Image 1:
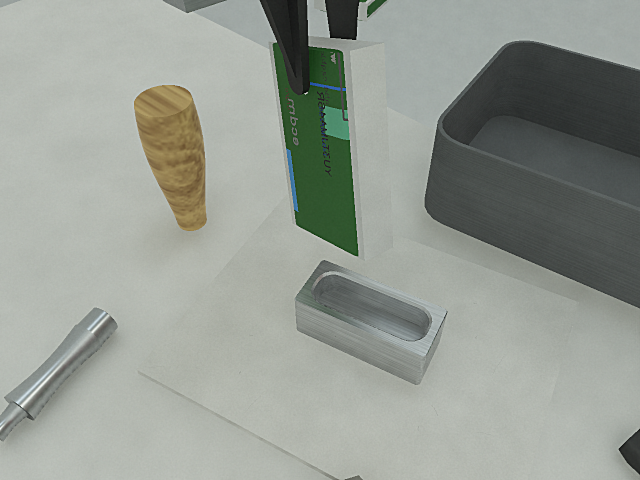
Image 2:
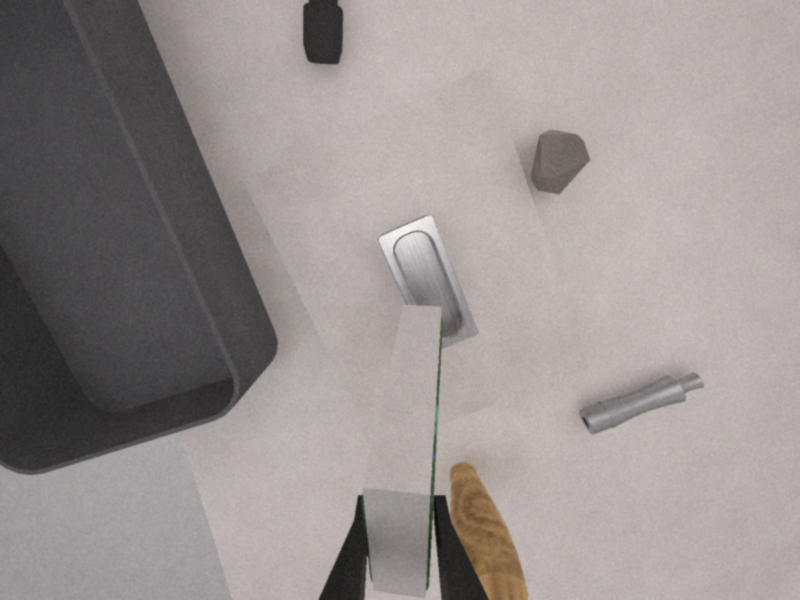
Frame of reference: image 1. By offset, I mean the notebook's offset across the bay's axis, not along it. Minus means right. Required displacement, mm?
-17.0 mm
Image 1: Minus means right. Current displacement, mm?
17.0 mm
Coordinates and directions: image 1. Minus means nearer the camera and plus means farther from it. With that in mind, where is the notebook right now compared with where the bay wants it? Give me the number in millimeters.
+26.0 mm
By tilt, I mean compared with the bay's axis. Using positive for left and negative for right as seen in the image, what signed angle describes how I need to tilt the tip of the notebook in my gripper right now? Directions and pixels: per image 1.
7°
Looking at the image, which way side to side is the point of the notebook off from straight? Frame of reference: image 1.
Right
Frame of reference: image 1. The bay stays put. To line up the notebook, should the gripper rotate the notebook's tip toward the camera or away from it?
Rotate the tip 19° away from the camera.
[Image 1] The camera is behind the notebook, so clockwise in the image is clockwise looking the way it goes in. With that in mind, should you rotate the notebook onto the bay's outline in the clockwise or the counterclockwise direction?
Rotate it in the counterclockwise direction.
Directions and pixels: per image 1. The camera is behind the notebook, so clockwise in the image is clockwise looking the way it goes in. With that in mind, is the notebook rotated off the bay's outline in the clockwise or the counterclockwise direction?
It's rotated off in the clockwise direction.
